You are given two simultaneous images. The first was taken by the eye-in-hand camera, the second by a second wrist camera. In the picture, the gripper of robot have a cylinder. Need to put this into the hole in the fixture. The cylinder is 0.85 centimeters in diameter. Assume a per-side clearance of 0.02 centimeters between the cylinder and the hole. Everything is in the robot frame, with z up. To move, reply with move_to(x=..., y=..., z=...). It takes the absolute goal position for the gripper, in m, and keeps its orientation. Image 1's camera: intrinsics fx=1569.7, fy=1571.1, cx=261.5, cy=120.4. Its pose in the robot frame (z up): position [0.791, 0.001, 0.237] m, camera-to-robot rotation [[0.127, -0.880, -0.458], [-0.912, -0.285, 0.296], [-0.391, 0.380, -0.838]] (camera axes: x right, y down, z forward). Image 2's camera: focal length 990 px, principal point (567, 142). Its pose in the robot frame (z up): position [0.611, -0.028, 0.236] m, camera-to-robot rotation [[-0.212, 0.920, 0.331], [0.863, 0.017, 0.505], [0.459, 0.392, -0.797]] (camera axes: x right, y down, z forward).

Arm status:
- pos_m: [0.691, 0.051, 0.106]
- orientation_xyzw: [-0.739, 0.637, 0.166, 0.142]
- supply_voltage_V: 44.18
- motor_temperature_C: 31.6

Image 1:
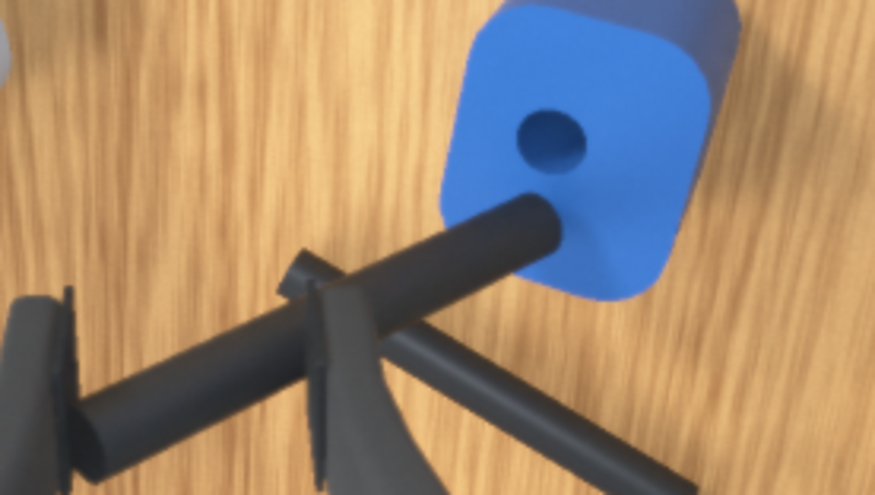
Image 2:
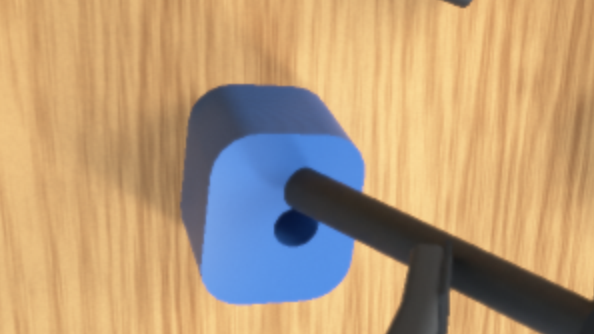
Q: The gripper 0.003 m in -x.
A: move_to(x=0.688, y=0.051, z=0.106)
